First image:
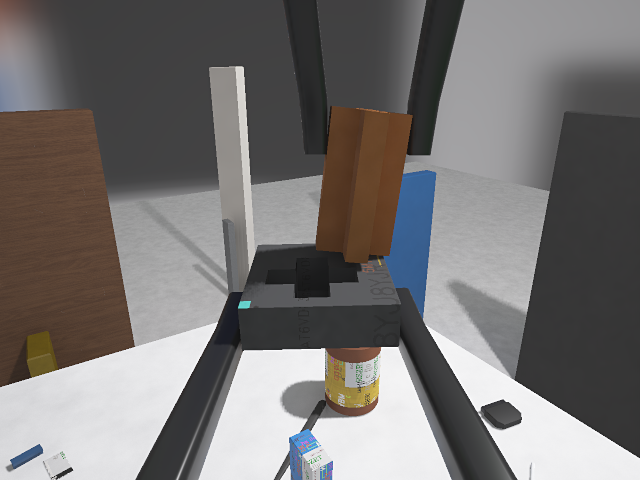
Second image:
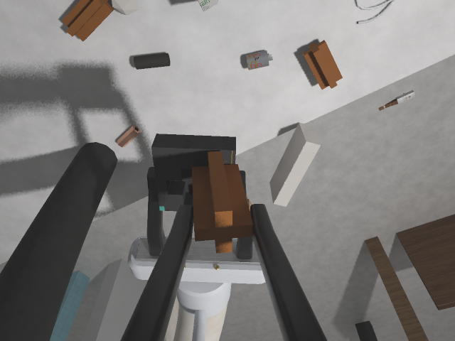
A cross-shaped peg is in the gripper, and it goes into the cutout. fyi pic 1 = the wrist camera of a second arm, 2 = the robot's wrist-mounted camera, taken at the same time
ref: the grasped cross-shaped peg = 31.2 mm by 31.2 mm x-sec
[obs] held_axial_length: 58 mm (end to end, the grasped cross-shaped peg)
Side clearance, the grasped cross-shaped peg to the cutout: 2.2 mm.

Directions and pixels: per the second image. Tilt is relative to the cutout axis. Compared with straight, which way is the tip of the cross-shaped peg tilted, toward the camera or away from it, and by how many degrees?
Away from the camera, 4°
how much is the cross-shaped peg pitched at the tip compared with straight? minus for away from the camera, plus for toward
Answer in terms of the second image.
-4°
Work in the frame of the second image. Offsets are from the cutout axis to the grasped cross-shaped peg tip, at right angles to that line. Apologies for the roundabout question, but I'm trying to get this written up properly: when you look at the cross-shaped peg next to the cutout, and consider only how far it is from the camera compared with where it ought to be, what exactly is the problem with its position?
It's too close to the camera
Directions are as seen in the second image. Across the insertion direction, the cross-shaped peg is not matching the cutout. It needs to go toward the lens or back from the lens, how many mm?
Back from the lens, 20.9 mm.
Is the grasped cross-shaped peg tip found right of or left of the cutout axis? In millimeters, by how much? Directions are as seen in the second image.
Right, 15.0 mm
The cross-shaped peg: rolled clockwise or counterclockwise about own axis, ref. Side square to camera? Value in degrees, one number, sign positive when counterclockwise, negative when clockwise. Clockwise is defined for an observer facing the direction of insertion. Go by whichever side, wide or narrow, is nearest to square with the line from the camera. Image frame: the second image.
-5
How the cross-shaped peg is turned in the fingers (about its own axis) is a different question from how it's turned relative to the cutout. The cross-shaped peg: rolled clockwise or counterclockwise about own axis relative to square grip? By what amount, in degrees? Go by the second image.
0°
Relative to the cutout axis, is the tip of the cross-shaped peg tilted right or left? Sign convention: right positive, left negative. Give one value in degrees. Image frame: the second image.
-7
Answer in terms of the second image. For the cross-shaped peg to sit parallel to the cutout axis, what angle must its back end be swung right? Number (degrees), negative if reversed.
-7
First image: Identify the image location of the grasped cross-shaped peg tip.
(351, 249)
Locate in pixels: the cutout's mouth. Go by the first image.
(312, 275)
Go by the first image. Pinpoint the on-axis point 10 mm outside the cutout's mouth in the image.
(311, 252)
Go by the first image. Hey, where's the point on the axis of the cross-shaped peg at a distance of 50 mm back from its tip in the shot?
(367, 131)
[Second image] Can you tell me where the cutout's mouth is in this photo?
(191, 188)
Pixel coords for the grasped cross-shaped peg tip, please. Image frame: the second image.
(215, 171)
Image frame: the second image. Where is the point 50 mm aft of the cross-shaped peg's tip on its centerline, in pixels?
(222, 222)
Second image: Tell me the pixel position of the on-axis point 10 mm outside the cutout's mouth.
(189, 197)
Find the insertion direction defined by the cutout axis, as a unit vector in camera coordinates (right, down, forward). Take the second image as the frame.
[0.02, -0.61, 0.79]
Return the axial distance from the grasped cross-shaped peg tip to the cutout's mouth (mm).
2.8 mm
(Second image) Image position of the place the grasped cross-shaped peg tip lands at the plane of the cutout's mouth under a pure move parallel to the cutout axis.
(215, 168)
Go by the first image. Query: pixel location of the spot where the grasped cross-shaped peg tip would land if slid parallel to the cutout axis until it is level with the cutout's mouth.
(351, 255)
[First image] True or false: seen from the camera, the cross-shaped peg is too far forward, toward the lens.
False
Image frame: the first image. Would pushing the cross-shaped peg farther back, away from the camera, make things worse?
Yes
